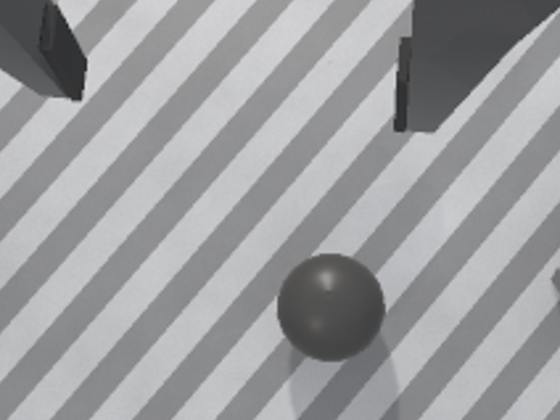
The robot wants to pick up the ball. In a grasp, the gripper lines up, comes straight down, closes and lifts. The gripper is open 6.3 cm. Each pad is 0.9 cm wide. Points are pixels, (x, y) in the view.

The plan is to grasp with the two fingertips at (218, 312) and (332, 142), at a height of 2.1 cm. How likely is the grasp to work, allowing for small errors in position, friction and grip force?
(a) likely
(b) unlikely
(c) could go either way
b
